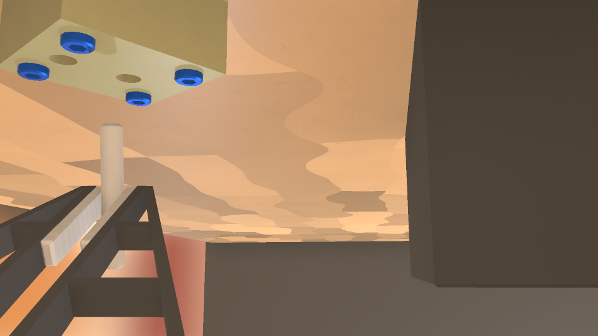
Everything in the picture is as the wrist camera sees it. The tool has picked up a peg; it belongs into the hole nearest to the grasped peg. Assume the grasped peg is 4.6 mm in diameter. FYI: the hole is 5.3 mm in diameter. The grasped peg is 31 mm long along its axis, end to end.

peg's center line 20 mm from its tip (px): (112,217)
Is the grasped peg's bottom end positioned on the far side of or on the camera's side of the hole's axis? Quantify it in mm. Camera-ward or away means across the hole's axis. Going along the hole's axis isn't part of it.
2 mm to the far side
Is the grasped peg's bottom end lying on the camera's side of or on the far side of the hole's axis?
far side
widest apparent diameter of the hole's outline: 26 px
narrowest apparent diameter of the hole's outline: 8 px
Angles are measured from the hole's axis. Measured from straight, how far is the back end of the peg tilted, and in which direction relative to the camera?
10°, away from the camera
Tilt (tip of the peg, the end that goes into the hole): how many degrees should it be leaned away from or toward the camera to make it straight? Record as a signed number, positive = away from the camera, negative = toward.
10°
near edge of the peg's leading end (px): (111,122)
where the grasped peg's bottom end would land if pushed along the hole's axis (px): (114,79)
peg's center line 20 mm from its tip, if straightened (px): (105,217)
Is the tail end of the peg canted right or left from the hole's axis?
right
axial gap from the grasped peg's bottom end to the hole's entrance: 10 mm
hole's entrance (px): (128,78)
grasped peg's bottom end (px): (111,123)
